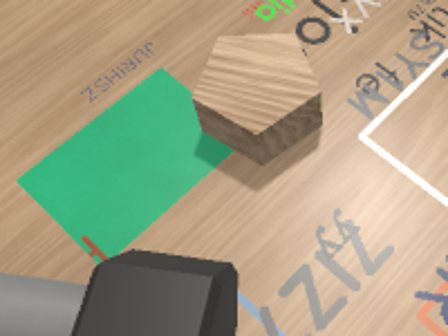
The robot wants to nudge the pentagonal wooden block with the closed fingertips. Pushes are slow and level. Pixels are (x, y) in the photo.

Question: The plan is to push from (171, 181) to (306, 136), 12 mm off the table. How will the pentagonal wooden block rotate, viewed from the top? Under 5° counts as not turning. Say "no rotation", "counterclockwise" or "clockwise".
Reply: counterclockwise
